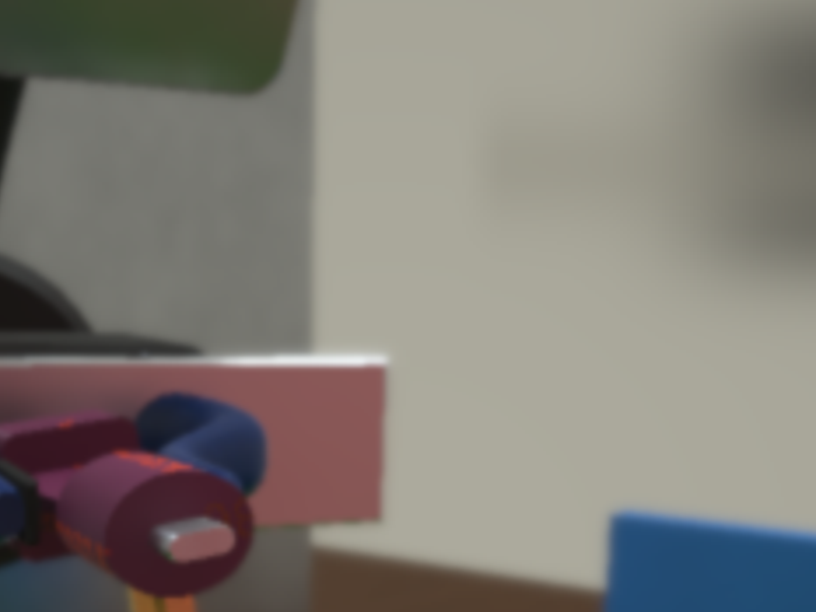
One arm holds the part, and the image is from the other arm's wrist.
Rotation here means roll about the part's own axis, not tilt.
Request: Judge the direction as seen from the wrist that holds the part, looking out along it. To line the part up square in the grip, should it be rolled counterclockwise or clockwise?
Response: Counterclockwise
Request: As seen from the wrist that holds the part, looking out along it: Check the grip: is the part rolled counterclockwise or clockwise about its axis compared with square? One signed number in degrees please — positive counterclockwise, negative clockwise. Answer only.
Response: -8
